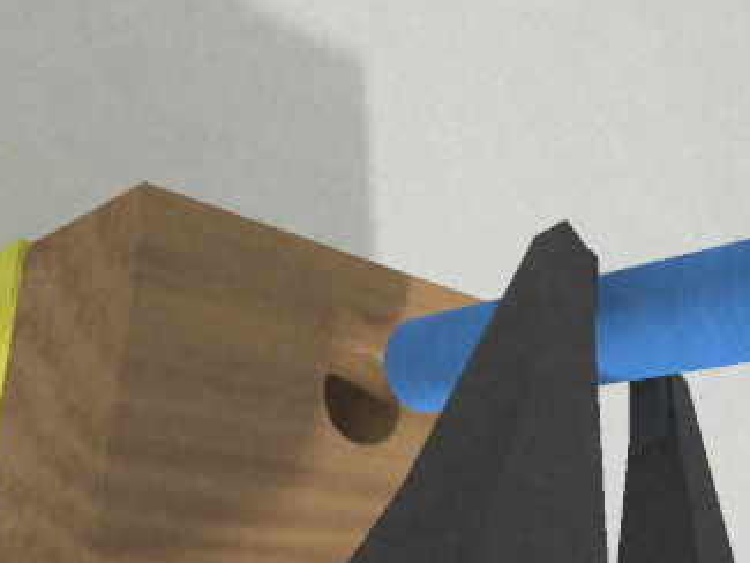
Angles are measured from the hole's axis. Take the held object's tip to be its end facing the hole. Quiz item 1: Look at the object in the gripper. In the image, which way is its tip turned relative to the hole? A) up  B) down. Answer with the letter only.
A
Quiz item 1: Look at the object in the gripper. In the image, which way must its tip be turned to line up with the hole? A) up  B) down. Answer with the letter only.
B
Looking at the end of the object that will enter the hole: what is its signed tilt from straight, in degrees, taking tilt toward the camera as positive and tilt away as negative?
-2°
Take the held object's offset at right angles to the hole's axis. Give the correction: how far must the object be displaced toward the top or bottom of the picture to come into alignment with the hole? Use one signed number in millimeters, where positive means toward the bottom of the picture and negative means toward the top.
+2.8 mm
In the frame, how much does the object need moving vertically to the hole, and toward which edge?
2.8 mm, toward the bottom edge
